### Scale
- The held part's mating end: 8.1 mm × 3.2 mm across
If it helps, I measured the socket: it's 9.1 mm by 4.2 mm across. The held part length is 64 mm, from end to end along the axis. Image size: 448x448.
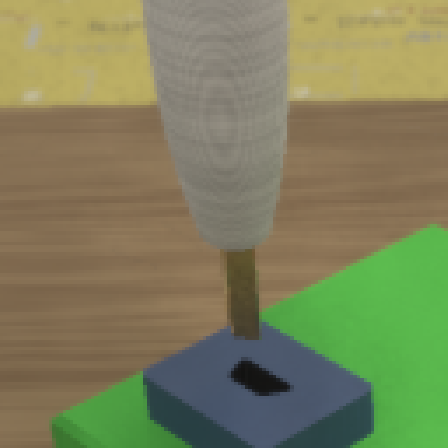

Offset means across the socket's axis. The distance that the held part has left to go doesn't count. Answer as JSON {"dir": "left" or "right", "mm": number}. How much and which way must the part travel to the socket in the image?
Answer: {"dir": "right", "mm": 1.0}
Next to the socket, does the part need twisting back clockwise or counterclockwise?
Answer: counterclockwise
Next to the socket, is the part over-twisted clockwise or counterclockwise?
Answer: clockwise
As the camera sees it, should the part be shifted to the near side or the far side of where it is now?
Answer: the near side
